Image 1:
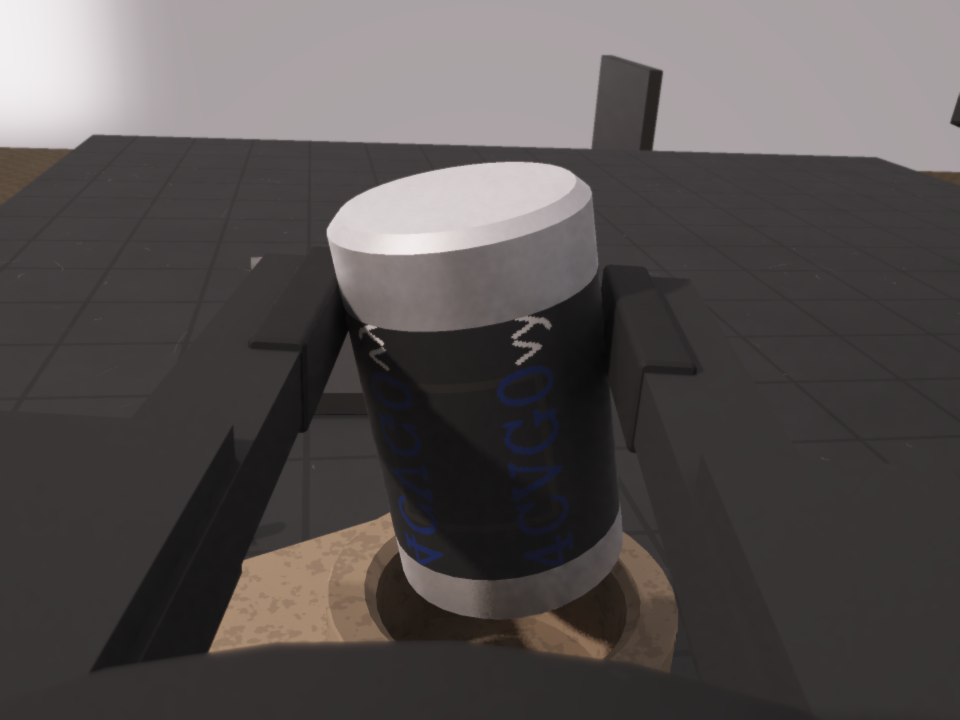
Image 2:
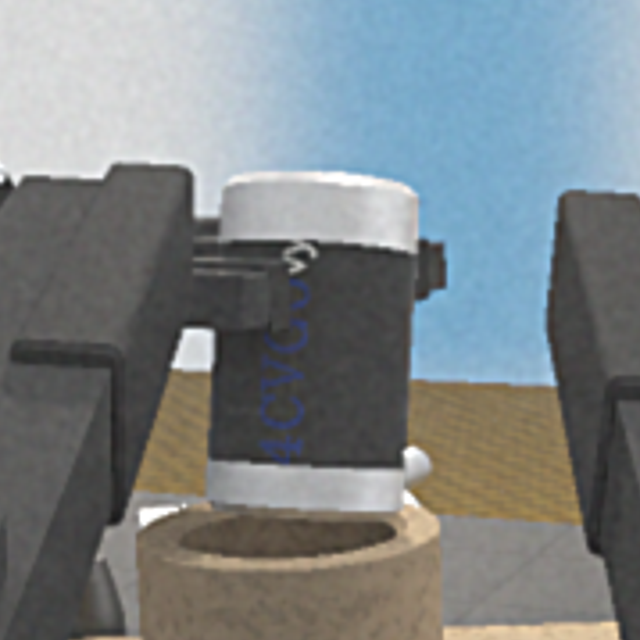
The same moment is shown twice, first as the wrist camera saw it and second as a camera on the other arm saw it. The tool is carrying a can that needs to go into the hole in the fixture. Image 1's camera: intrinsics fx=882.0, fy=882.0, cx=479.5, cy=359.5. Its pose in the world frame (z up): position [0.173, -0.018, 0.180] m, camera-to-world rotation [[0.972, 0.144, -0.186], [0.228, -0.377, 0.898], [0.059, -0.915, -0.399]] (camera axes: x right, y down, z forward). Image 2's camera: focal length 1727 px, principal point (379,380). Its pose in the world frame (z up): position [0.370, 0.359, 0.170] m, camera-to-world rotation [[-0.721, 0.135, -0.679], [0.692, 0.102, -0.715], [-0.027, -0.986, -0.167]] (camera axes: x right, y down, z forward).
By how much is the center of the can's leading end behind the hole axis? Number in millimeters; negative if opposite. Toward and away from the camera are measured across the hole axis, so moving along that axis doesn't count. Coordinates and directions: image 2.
-4
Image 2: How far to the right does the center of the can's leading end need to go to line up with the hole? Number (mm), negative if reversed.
-3
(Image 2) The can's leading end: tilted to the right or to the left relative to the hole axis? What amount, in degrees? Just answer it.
left, 5 deg
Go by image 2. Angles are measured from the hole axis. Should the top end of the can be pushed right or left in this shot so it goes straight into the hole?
Left.
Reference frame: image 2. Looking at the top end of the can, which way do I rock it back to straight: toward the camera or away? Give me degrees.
Toward the camera, 11°
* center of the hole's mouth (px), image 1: (502,584)
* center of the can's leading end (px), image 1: (512,549)
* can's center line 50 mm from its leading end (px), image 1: (471,287)
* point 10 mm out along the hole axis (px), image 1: (506,536)
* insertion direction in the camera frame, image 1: [-0.06, 0.92, 0.40]
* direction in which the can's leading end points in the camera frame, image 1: [0.14, 0.89, 0.43]
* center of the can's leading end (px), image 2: (303,513)
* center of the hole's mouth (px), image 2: (288,527)
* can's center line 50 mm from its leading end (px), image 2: (317,258)
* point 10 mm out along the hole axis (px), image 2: (286,477)
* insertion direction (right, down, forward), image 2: [0.03, 0.99, 0.17]
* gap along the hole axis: 4 mm
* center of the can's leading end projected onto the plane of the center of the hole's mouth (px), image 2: (304,532)
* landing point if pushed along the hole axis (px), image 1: (511,567)
